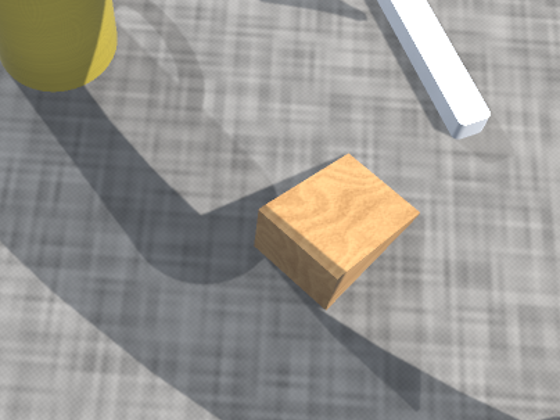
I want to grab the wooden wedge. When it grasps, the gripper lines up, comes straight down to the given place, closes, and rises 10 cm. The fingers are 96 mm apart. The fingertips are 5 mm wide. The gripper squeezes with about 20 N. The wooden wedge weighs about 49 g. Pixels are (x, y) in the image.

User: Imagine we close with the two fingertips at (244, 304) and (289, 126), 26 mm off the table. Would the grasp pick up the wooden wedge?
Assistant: No
